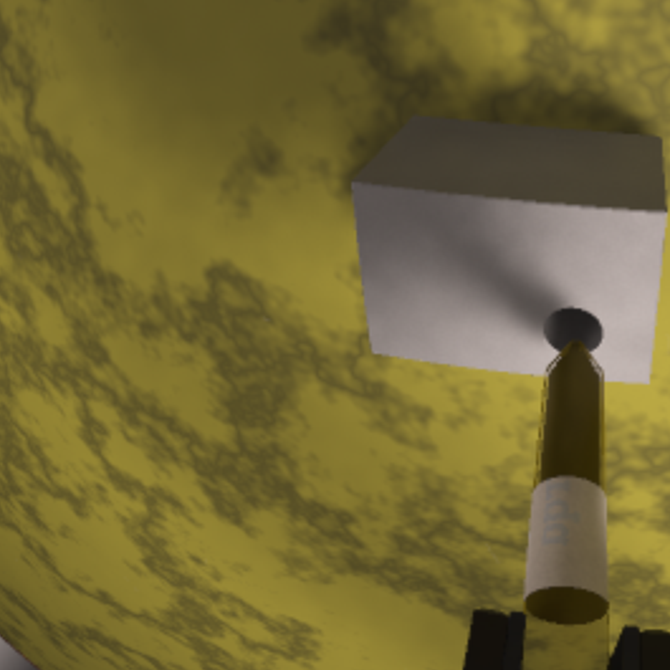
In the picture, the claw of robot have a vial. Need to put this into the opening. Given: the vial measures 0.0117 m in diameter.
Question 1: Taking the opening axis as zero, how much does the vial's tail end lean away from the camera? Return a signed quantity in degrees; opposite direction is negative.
1
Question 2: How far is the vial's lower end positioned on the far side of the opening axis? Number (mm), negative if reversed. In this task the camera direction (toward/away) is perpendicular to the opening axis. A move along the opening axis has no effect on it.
0.9
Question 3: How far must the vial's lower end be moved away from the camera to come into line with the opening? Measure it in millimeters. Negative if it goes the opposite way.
-0.9
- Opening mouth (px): (573, 332)
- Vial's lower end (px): (576, 344)
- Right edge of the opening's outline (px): (603, 336)
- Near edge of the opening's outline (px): (576, 308)
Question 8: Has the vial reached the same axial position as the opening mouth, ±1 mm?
No
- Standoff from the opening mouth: 3.2 mm
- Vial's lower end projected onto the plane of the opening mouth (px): (577, 336)
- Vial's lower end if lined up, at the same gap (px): (572, 340)
